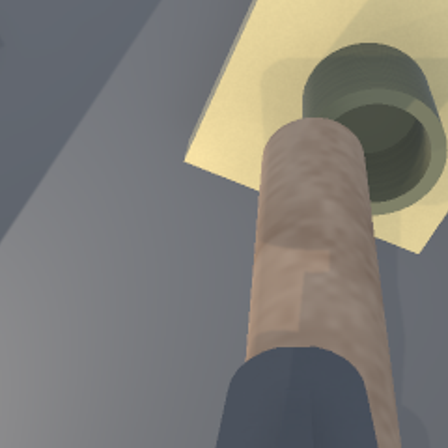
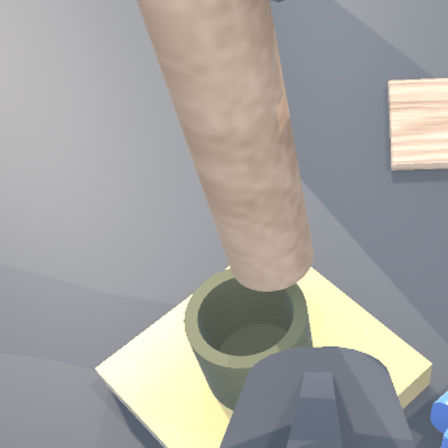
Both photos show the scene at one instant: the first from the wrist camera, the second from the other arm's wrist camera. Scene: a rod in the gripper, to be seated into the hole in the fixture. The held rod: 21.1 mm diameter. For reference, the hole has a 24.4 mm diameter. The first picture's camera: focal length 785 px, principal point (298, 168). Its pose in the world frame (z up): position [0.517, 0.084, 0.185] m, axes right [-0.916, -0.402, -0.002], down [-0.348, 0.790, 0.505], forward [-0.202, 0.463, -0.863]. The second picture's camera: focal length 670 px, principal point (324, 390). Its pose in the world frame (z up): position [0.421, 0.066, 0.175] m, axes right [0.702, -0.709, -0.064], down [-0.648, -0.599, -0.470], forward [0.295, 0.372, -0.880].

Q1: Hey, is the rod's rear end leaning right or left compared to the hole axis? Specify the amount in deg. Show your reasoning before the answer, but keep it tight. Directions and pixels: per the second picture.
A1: Tip at (272, 262)
50 mm back along its center line: (227, 88)
If it were straight, that would be at (237, 90)
The difference has a component of 8.9 px left
At about 5.39 px/mm, that's 8.9 / 5.39 = 1.7 mm
Its rear end leans asin(1.7 / 50) = 2° that way, so its tip points right
Answer: 2° left
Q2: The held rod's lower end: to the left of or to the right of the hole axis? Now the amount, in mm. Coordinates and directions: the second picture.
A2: 9.8 mm right
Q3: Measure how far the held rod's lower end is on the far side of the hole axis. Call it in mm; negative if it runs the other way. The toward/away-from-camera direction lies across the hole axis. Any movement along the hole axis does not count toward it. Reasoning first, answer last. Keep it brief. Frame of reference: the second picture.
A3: The second picture: tip at (272, 262), hole at (245, 314)
The first picture: tip at (313, 157), hole at (374, 155)
Let g be the gap along the axis, d the offset away from the second picture's camera, and s the offset to the right in the second picture
s ≈ 9.8 mm
In the second picture it looks 10.5 mm out along the axis: 0.59 g + 0.81 d - 0.04 s = 10.5
In the first picture it looks -12.6 mm across the axis (right is positive): -0.91 d - 0.4 s = -12.6
Solving: g = 5.4 mm, d = 9.5 mm
Answer: 9.5
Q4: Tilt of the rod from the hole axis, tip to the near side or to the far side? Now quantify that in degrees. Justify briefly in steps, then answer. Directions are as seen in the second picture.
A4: Tip at (272, 262)
50 mm back along its center line: (227, 88)
If it were straight, that would be at (237, 90)
The difference has a component of 4.6 px to the far side
At about 3.56 px/mm, that's 4.6 / 3.56 = 1.3 mm
Its rear end leans asin(1.3 / 50) = 1° that way, so its tip points to the near side
Answer: 1° to the near side
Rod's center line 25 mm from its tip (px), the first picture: (314, 230)
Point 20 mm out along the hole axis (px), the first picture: (383, 205)
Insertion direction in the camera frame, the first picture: [0.00, -0.50, 0.86]
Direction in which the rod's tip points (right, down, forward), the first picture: [0.00, -0.54, 0.84]
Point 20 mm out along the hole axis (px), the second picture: (230, 263)
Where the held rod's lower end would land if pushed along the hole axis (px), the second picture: (275, 276)
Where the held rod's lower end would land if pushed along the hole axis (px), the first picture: (312, 144)
